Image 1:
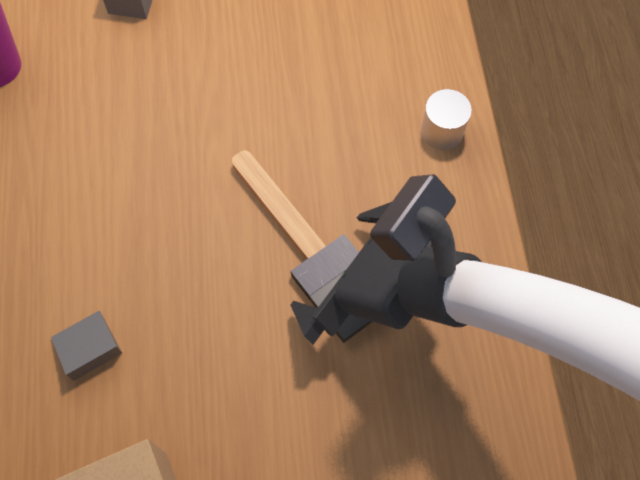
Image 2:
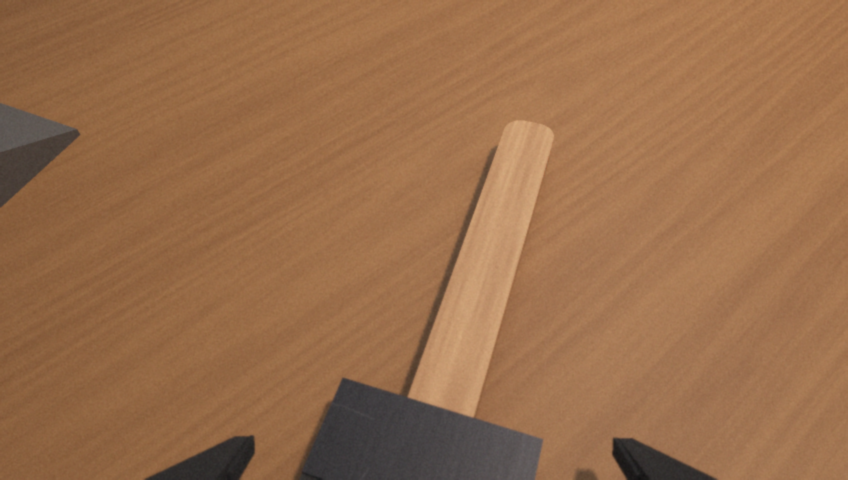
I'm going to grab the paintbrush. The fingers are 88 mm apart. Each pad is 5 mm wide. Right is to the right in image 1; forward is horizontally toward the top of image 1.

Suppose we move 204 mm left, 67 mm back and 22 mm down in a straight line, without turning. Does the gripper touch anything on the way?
Yes
